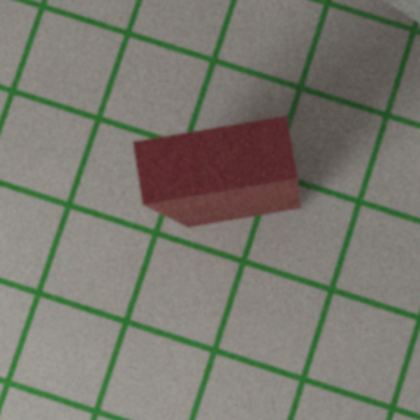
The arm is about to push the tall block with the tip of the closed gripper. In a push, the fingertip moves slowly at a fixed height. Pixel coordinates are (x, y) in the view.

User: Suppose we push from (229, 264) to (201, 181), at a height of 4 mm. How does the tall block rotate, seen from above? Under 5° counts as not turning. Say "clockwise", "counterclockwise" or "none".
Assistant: clockwise
